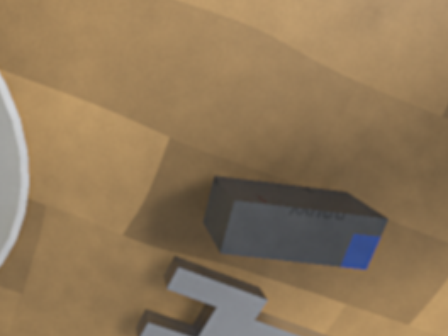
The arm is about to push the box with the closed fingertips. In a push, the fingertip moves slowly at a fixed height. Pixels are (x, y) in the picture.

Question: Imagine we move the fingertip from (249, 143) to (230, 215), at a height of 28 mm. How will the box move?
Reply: It slides, and turns counterclockwise by about 20° (seen from above).
